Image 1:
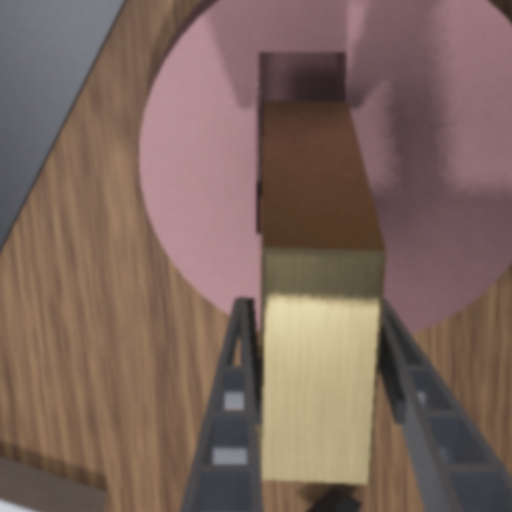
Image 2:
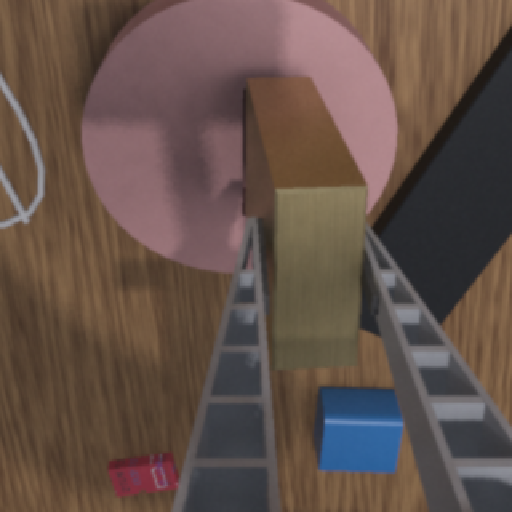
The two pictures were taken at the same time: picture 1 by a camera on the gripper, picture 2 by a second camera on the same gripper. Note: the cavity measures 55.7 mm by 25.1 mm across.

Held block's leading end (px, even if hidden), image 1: (302, 189)
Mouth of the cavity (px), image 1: (300, 145)
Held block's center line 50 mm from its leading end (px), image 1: (311, 289)
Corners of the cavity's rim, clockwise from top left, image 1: (258, 52), (347, 52), (340, 233), (255, 233)
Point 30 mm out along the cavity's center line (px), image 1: (312, 186)
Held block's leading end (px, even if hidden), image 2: (277, 145)
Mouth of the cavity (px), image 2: (274, 154)
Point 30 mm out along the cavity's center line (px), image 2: (280, 199)
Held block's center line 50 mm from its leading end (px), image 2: (299, 220)
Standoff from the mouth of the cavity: 9.5 mm
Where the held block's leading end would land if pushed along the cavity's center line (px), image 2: (275, 132)
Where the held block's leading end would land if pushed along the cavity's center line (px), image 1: (299, 176)

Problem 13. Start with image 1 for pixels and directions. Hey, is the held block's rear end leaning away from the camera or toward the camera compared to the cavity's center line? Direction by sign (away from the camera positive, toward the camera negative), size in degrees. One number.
+2

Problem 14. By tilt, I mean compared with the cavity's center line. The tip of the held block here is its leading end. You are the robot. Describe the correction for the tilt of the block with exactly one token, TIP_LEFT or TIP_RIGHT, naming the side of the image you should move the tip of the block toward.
TIP_LEFT

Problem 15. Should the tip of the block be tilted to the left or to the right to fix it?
The tip should be tilted to the left.

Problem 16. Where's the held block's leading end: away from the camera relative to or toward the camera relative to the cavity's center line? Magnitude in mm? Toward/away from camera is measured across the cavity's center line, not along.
Away, 9.2 mm

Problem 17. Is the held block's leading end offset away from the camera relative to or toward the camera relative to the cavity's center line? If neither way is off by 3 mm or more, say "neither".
Away

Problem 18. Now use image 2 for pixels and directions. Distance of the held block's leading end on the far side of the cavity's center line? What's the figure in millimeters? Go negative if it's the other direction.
-9.5

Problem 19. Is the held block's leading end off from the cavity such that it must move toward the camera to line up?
No
